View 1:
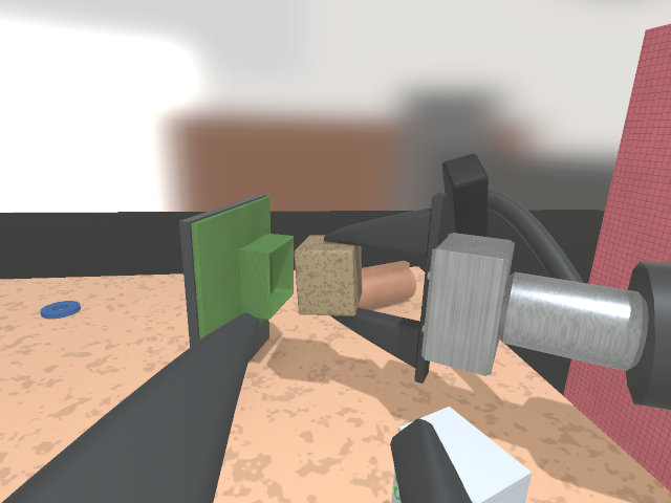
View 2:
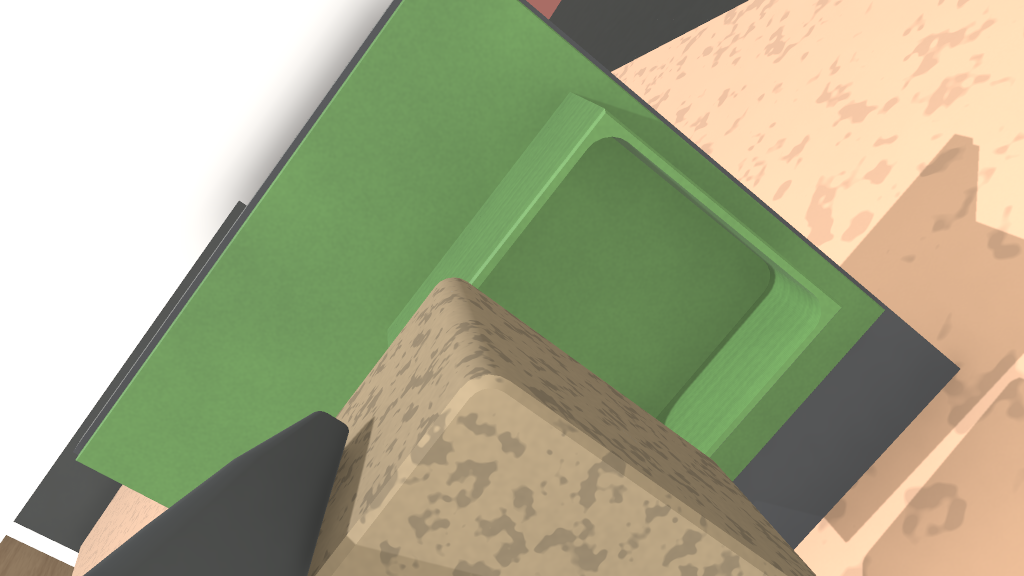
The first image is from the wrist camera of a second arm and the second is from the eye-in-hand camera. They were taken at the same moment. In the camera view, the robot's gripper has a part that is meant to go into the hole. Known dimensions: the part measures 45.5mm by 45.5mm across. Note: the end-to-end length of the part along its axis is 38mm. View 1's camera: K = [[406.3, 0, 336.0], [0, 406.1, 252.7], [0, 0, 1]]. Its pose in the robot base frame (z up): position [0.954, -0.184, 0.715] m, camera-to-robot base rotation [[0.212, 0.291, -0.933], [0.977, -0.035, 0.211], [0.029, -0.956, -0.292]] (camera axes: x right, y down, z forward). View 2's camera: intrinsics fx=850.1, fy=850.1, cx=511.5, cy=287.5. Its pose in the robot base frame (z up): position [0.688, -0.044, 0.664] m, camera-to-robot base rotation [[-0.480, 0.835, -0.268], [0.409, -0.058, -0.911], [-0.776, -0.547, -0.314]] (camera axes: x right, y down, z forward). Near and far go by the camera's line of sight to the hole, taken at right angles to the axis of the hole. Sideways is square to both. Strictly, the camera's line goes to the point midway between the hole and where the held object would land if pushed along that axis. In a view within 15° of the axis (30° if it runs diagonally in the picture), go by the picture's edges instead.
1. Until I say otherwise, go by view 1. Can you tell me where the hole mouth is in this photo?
(282, 275)

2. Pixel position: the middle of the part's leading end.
(304, 273)

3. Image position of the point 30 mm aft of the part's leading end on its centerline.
(346, 273)

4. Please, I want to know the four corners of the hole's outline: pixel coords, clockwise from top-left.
(269, 254), (293, 238), (293, 292), (270, 316)

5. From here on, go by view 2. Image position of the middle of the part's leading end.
(483, 512)

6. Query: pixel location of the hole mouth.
(623, 345)

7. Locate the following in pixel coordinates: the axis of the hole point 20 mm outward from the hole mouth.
(664, 401)

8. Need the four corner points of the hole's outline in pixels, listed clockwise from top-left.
(606, 124), (831, 309), (638, 529), (404, 382)

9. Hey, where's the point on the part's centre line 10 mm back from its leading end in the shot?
(493, 552)

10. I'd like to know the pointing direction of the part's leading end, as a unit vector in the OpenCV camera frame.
[-0.14, -0.21, 0.97]

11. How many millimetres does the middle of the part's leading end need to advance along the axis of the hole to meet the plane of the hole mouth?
26.1 mm

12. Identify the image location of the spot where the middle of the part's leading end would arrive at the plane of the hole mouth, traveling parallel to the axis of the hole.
(463, 417)

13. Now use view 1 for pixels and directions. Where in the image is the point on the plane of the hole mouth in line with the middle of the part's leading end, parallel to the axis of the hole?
(270, 269)

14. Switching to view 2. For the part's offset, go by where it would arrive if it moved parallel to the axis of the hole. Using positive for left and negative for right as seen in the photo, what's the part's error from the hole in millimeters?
+27.5 mm

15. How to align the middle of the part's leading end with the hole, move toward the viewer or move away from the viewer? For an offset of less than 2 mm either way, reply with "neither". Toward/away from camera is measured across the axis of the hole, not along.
neither

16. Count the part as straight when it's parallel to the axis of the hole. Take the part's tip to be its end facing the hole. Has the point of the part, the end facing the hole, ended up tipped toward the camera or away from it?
Away from it

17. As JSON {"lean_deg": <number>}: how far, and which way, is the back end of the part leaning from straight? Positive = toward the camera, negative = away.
{"lean_deg": 6.1}

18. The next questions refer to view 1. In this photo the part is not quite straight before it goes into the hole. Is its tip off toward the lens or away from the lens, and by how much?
Toward the lens, 2.6°
